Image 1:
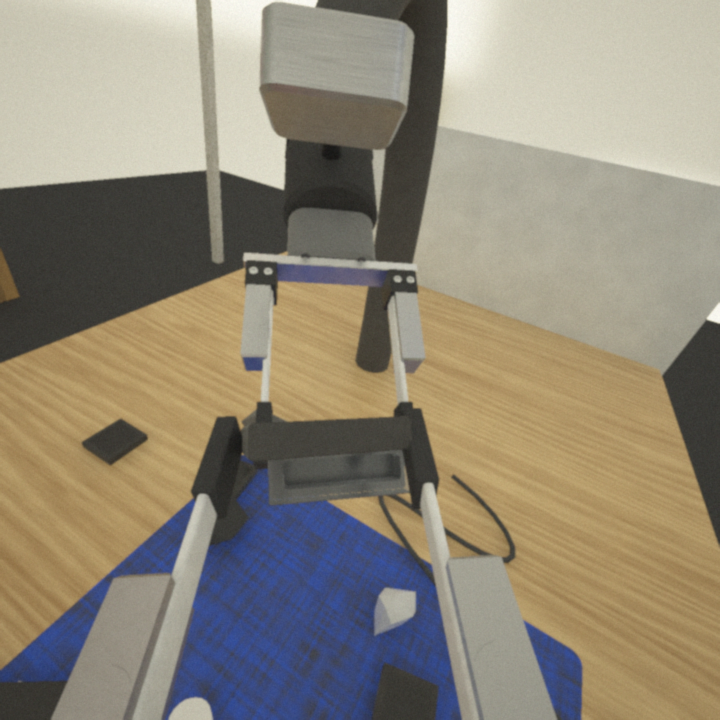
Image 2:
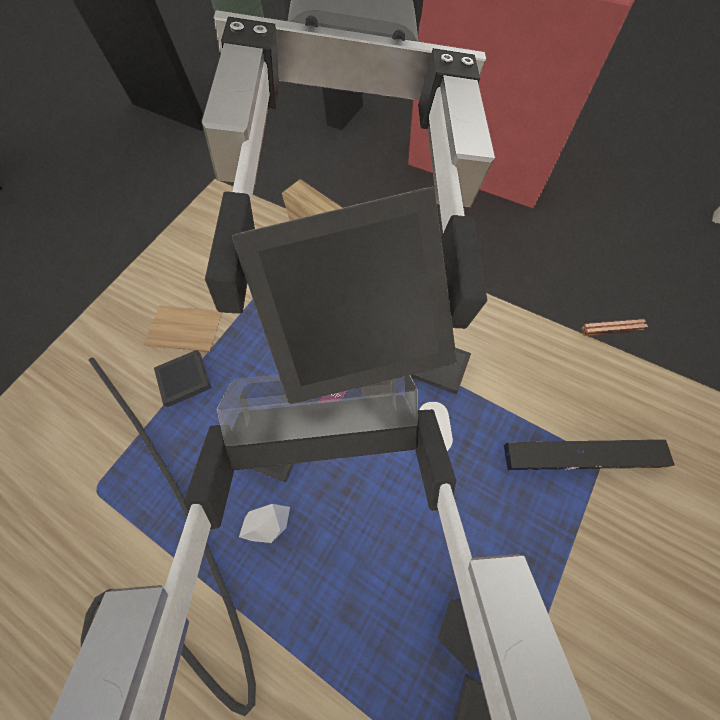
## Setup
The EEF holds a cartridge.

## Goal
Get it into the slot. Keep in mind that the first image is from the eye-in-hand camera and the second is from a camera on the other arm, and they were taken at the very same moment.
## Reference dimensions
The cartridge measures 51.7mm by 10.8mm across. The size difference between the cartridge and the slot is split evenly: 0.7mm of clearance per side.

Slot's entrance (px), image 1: (343, 470)
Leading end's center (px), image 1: (304, 436)
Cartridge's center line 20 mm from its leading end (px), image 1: (315, 436)
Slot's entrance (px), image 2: (318, 383)
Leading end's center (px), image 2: (371, 376)
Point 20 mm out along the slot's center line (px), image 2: (312, 329)
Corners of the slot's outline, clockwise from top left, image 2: (245, 384), (390, 369), (396, 383), (238, 399)
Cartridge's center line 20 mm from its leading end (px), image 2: (356, 315)
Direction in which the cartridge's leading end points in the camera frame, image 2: [0.22, 0.90, 0.39]
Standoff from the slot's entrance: 0.0081 m
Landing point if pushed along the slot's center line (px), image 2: (372, 400)
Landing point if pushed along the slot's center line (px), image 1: (304, 436)
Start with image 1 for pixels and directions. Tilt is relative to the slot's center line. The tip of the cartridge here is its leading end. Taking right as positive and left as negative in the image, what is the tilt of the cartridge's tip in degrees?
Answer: -9°
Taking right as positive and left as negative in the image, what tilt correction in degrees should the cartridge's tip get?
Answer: 9°
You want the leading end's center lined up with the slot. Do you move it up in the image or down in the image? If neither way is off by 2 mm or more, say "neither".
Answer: Down
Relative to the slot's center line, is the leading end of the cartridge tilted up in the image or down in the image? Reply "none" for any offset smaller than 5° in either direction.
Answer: none
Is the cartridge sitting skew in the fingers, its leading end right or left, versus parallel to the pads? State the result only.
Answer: Left
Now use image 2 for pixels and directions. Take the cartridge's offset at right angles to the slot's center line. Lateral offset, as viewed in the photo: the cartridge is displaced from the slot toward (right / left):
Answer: Right
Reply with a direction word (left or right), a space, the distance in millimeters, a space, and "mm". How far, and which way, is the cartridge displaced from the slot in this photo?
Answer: right 17.3 mm
